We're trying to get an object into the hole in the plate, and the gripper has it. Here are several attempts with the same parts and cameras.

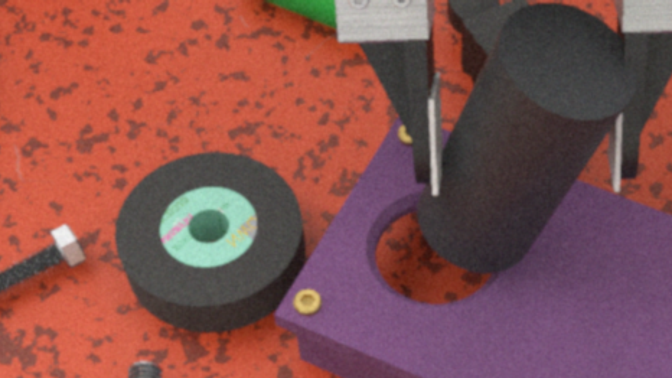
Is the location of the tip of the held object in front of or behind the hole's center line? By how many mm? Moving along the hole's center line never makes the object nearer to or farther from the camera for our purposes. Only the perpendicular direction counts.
4.8 mm behind
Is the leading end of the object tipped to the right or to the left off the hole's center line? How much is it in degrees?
16° left
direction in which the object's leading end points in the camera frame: [-0.27, 0.42, 0.87]

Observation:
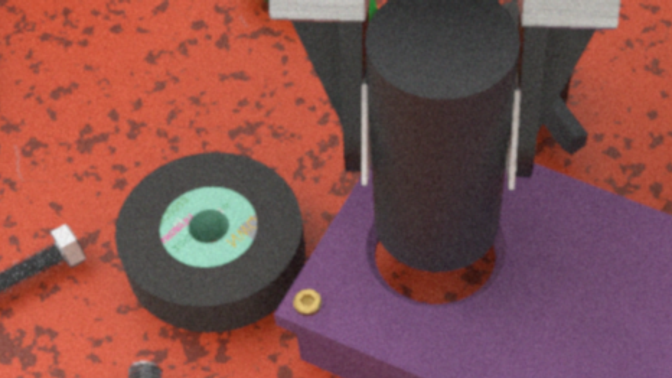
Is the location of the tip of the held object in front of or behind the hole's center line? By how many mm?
0.0 mm
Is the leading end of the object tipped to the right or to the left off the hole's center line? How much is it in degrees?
0°
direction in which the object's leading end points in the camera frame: [0.00, 0.46, 0.89]

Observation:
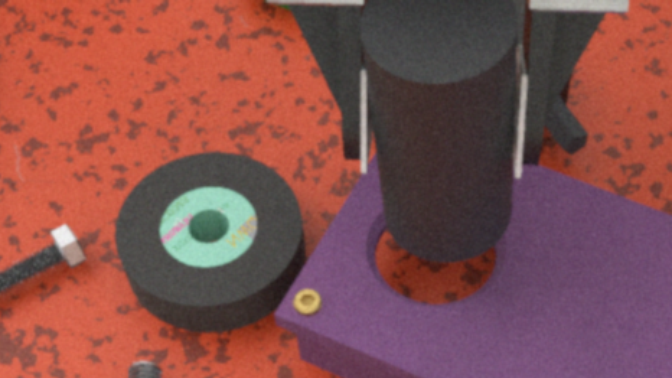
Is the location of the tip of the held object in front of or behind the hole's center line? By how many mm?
1.3 mm in front
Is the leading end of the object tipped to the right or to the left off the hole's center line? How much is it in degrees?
3° right
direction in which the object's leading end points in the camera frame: [0.06, 0.46, 0.89]

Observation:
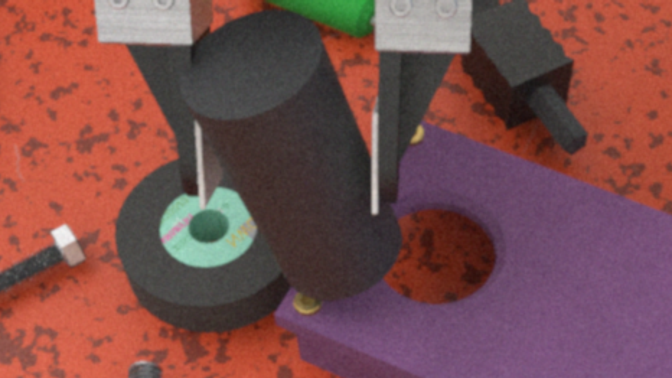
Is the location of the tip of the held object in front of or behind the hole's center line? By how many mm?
5.7 mm in front
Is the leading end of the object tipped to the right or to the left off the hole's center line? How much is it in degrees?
15° right
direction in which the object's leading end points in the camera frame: [0.26, 0.52, 0.82]

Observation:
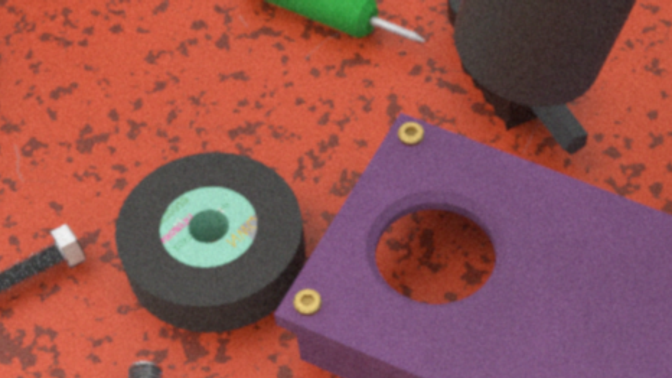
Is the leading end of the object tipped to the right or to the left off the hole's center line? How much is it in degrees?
12° left
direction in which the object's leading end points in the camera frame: [-0.20, 0.43, 0.88]

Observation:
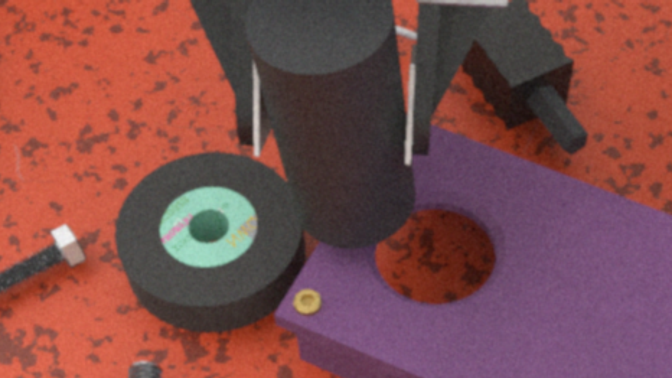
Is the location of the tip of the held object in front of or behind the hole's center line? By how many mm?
8.1 mm behind
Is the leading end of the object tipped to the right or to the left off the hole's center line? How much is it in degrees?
4° right
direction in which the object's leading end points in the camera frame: [0.08, 0.46, 0.88]

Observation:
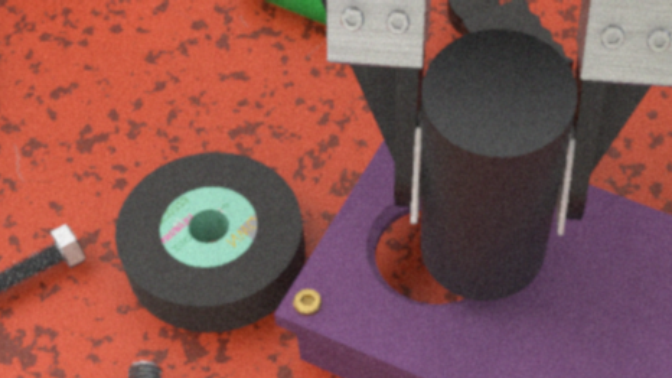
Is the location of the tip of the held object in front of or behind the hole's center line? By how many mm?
4.1 mm in front
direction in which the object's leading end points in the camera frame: [0.00, 0.39, 0.92]

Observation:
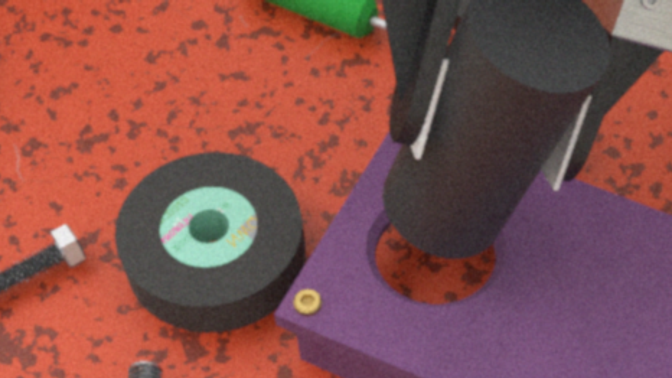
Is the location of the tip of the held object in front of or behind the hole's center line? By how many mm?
2.3 mm behind
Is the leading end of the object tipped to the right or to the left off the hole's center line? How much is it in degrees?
17° left
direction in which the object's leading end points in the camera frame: [-0.29, 0.44, 0.85]
